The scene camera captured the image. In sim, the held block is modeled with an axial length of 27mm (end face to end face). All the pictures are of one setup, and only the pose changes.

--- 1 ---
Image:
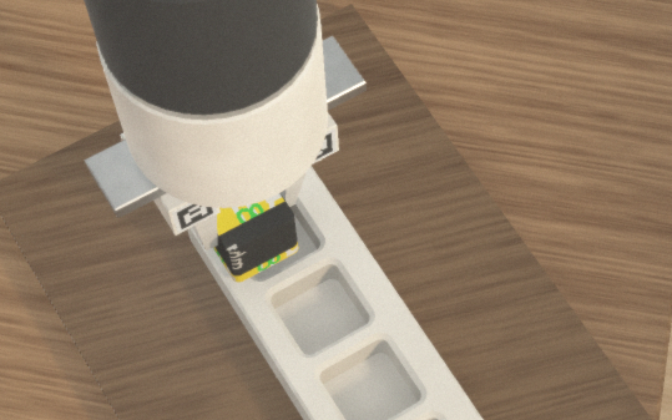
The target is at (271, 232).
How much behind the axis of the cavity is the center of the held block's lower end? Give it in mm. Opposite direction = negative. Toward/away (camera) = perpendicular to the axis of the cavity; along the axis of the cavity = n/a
-3
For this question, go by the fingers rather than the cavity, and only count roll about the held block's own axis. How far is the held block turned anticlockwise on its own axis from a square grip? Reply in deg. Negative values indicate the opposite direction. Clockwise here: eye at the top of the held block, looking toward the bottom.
0
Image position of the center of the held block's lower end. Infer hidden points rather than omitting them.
(250, 239)
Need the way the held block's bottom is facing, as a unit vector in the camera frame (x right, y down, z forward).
[-0.02, 0.39, 0.92]

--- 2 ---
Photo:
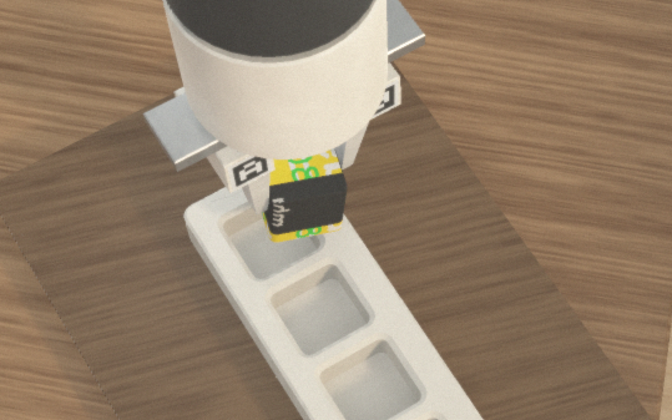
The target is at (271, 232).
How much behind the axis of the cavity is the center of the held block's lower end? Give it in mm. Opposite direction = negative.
3
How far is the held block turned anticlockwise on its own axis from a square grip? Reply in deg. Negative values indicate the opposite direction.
-15
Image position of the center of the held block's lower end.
(297, 206)
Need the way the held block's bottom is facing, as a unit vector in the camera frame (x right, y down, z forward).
[-0.13, 0.46, 0.88]

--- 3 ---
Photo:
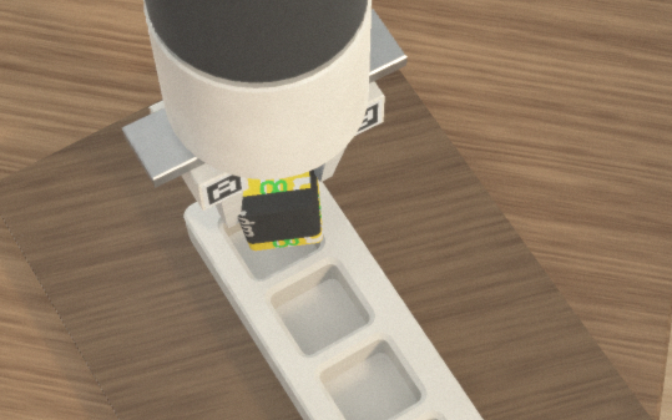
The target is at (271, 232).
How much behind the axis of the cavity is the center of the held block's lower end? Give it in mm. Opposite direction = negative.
0
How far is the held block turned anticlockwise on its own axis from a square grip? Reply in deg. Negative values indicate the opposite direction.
-26
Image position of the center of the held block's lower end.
(284, 214)
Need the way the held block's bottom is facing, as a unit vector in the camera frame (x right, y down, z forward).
[0.07, 0.40, 0.91]

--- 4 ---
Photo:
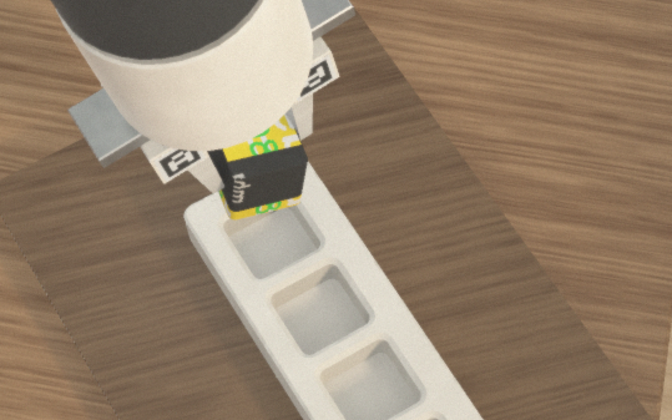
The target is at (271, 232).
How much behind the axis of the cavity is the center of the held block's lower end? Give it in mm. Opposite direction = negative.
7
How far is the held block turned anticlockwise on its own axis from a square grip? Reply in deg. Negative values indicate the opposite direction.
-10
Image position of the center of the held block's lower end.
(253, 181)
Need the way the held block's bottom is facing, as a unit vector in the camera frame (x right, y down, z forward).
[-0.18, 0.46, 0.87]

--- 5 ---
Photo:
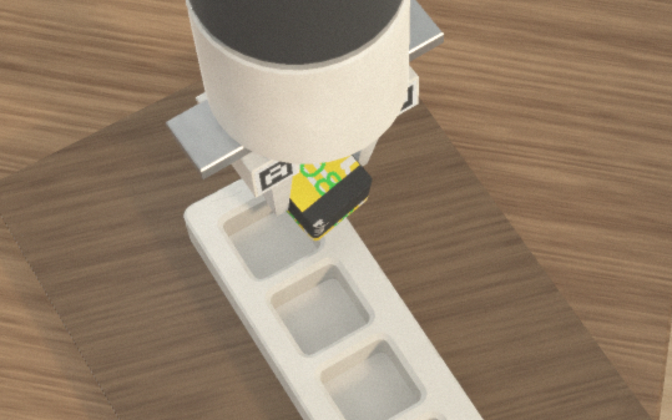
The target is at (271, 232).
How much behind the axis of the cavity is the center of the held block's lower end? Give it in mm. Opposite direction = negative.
7
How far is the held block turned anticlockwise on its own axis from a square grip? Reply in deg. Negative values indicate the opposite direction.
8
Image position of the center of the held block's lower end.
(318, 192)
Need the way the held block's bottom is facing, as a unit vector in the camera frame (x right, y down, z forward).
[-0.10, 0.12, 0.99]

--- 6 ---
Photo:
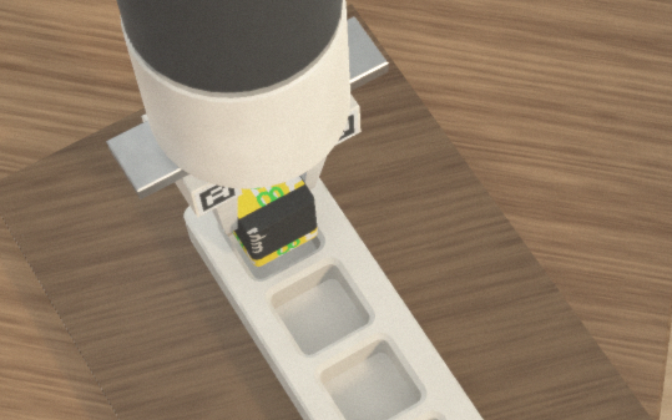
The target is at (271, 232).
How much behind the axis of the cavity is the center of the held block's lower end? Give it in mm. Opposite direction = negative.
0
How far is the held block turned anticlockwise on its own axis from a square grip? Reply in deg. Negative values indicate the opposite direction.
0
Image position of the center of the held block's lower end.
(269, 223)
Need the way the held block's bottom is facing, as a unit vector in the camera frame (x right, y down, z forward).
[-0.02, 0.39, 0.92]

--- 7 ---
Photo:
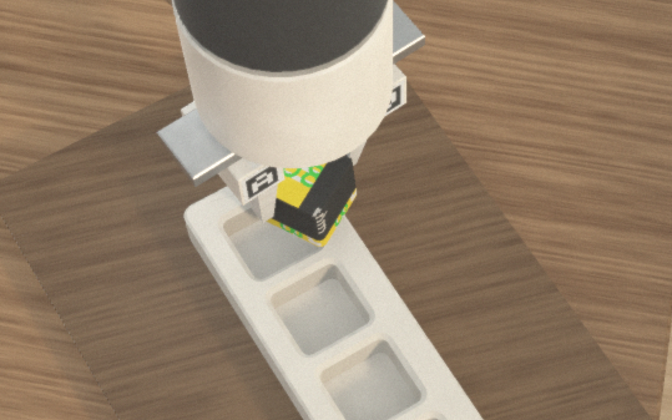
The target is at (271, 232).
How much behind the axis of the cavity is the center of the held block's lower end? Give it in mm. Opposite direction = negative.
8
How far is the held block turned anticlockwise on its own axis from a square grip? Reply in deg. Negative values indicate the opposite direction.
25
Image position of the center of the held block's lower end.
(309, 205)
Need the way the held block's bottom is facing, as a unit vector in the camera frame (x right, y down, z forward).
[0.02, 0.36, 0.93]

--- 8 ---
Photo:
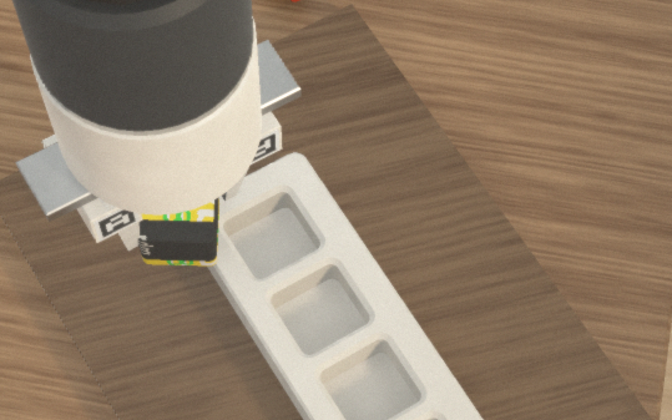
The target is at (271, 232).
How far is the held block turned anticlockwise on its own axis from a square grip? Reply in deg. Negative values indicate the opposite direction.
-31
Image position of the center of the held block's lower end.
(181, 230)
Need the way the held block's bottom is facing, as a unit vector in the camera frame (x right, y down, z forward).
[-0.09, 0.27, 0.96]
